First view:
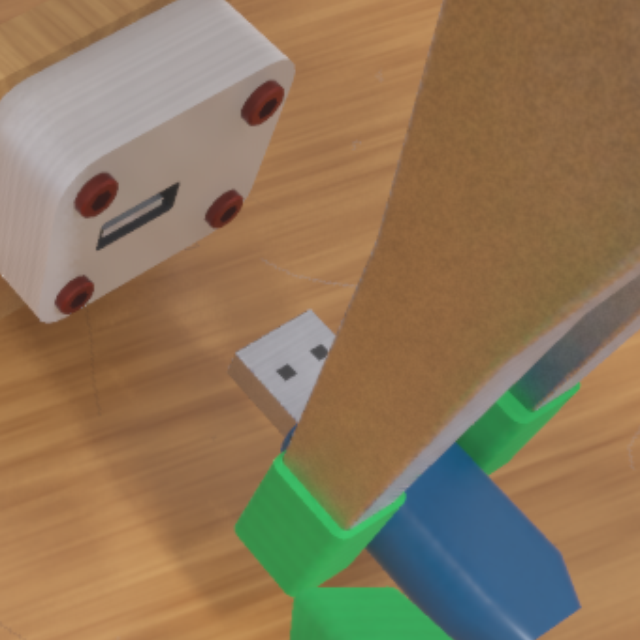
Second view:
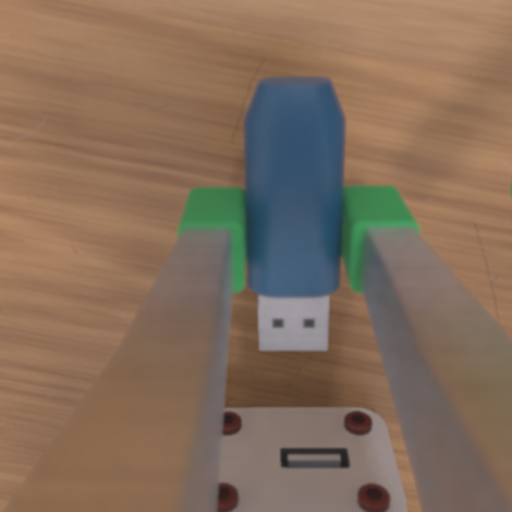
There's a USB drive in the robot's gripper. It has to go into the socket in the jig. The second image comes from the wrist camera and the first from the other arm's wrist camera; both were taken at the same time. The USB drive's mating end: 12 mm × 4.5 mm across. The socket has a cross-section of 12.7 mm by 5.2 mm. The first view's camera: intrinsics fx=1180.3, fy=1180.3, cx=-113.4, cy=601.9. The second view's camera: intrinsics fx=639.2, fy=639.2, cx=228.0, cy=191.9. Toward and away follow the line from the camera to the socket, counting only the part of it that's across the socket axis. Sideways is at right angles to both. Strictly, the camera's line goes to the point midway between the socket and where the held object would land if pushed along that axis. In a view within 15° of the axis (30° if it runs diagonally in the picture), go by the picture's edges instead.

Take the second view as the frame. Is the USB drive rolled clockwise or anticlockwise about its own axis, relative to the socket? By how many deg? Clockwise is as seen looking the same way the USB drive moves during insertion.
0.0 deg

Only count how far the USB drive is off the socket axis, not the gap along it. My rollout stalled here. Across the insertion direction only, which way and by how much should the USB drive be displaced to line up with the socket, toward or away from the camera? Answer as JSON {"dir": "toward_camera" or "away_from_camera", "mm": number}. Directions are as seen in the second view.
{"dir": "toward_camera", "mm": 3}

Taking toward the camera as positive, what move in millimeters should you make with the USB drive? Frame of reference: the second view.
3 mm

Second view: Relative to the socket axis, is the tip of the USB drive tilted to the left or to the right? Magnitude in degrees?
left, 0.9 deg

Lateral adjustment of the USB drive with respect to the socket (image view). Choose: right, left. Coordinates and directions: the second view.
Right

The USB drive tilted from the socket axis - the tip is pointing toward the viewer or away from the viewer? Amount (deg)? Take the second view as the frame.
toward, 0.7 deg
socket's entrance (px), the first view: (137, 216)
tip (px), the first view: (267, 340)
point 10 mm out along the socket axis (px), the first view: (187, 269)
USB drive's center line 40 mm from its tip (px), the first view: (494, 588)
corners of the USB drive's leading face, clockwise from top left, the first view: (234, 351), (310, 307), (298, 329), (225, 372)
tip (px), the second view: (292, 344)
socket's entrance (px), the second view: (314, 457)
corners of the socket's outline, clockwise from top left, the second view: (279, 447), (347, 447), (350, 468), (280, 468)
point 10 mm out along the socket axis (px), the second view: (314, 413)
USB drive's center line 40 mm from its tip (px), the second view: (294, 125)
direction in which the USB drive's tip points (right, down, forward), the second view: [0.03, 0.94, 0.34]
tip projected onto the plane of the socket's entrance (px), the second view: (293, 444)
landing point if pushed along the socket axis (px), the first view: (154, 222)
